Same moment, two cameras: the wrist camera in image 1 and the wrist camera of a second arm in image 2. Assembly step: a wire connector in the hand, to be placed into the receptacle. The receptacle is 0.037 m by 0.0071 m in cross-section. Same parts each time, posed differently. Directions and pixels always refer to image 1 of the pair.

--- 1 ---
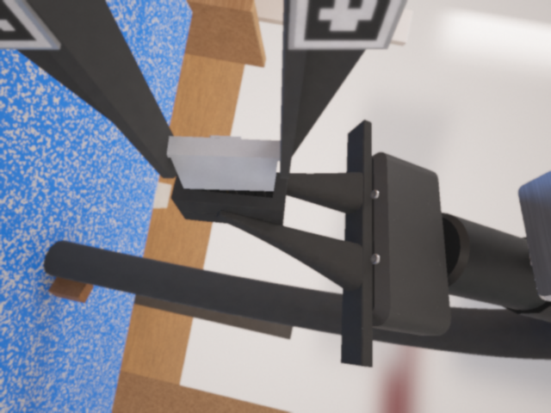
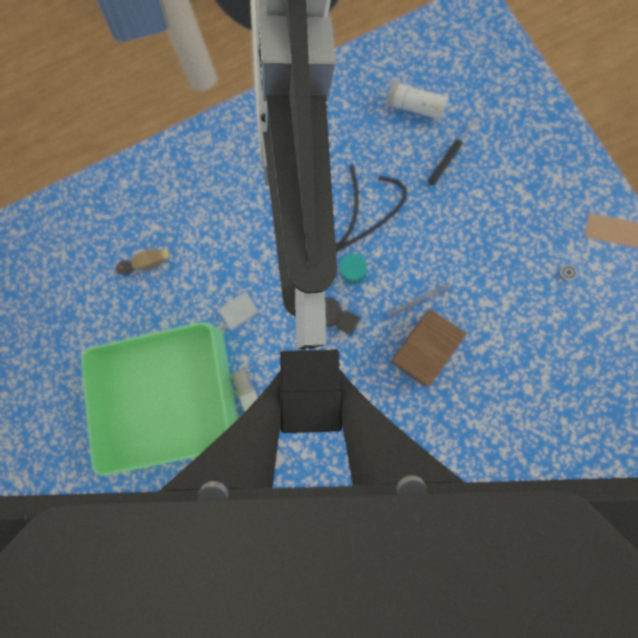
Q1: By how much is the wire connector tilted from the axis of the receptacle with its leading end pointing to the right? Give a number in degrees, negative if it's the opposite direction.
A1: -3.2
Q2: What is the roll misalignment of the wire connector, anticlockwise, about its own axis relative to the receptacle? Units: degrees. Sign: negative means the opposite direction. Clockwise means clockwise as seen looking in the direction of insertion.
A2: 6.2
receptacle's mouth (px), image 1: [230, 185]
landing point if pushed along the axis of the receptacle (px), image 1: [230, 185]
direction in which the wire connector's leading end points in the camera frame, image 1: [-0.07, 0.38, 0.92]

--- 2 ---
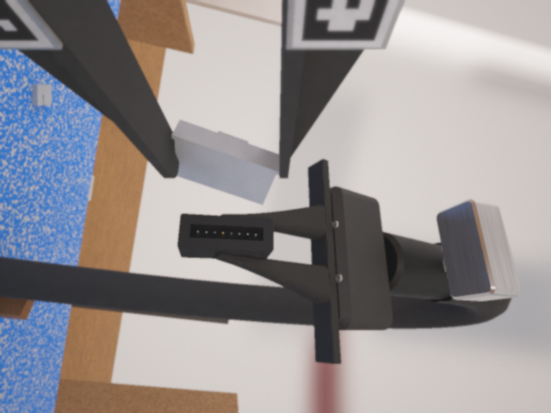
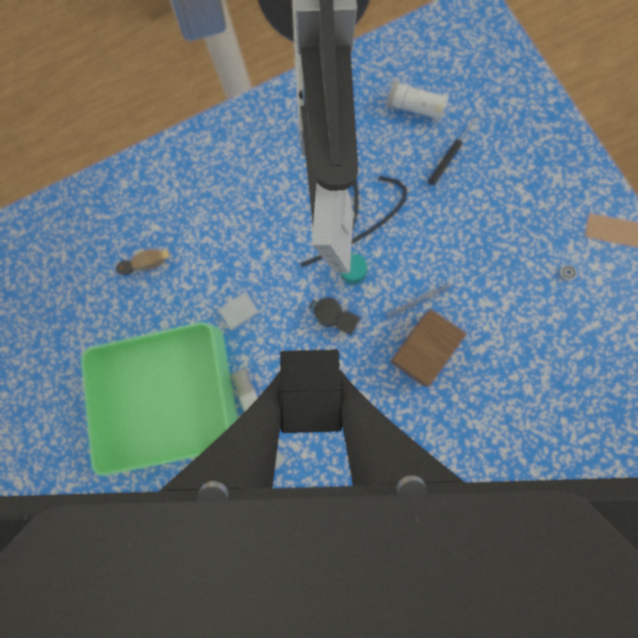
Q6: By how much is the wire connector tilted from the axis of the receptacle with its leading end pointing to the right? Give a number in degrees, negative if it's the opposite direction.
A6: -1.5
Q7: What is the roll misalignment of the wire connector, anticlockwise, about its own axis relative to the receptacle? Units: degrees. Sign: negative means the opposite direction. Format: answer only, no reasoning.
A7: -15.8
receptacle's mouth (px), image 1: [227, 232]
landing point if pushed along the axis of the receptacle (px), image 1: [219, 213]
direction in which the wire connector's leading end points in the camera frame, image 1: [-0.22, 0.43, 0.87]
